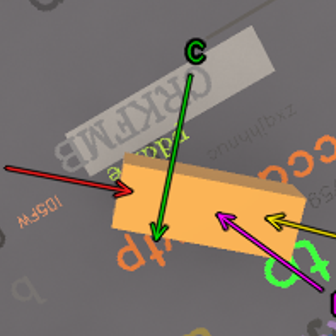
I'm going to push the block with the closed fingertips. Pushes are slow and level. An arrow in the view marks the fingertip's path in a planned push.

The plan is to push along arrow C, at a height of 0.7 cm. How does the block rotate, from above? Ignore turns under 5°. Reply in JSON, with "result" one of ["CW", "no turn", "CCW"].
{"result": "CCW"}
